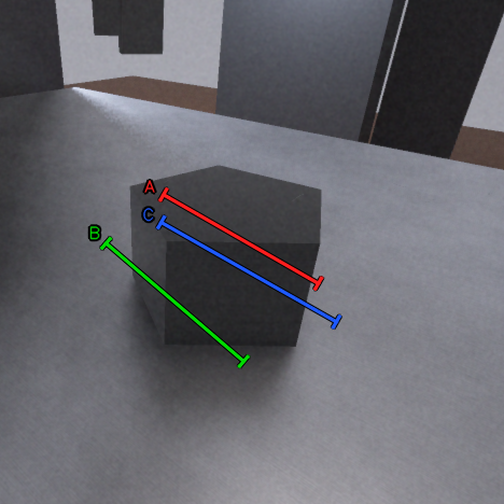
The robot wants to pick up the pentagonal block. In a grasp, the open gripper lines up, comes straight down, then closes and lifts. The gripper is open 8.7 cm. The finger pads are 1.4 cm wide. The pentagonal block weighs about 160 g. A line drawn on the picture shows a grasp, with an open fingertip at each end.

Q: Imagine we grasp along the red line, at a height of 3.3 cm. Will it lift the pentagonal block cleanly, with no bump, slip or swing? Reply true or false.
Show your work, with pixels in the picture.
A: Open fingertips: [163, 194] and [318, 283]
Way in: clear.
The fingers overlap it by 1.1 cm from their tips.
Width at the pads: 7.4 cm
Once gripped, the pads press on it head-on.
Weight: about 160 g
Center of mass: [224, 249], 0.4 cm horizontally from the middle of where it's gripped
The pads can hold that.
Answer: true
